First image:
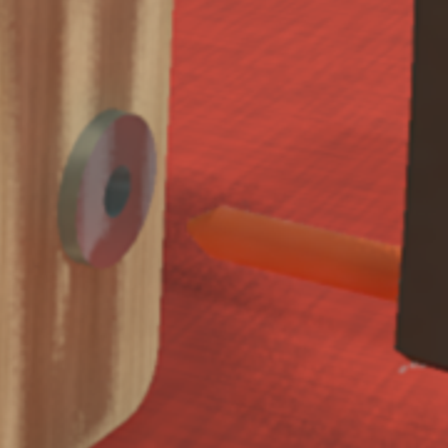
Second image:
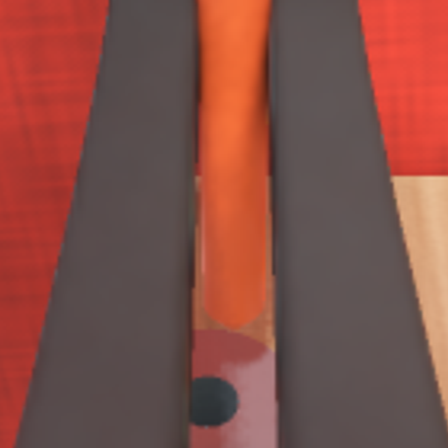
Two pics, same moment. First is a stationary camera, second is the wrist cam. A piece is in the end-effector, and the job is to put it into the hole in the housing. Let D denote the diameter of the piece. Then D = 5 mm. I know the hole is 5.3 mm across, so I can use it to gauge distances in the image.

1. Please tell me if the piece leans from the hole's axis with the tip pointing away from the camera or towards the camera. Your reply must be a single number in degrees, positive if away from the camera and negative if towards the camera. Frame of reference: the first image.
0

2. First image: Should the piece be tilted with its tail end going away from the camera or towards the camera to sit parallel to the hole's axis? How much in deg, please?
0°

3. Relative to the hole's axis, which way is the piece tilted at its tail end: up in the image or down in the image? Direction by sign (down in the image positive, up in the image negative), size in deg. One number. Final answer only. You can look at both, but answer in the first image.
-1

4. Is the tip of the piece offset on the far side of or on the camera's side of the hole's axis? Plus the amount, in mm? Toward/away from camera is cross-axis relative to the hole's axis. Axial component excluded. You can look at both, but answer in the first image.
2 mm to the camera's side

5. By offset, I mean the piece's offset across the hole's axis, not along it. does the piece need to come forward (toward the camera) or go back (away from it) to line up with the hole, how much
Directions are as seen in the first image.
back, 2 mm
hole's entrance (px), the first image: (117, 191)
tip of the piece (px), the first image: (189, 225)
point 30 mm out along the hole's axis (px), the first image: (400, 261)
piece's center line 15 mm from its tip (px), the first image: (333, 259)
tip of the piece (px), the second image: (233, 324)
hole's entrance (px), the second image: (208, 401)
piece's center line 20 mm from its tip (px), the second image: (233, 150)
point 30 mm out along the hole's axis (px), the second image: (204, 147)
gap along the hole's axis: 9 mm
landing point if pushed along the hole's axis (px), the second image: (233, 395)
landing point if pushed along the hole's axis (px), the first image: (105, 204)

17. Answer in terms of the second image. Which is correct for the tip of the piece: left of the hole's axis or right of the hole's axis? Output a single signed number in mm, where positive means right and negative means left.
2
